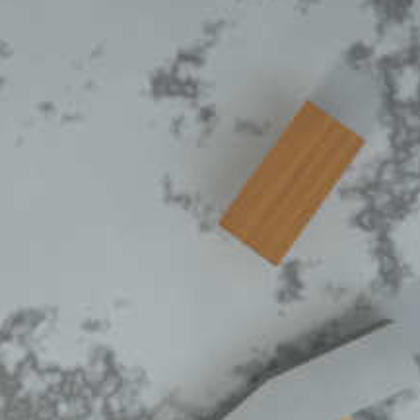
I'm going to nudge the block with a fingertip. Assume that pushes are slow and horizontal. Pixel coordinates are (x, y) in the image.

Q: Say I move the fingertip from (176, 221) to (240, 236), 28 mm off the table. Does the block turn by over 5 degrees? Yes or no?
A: Yes
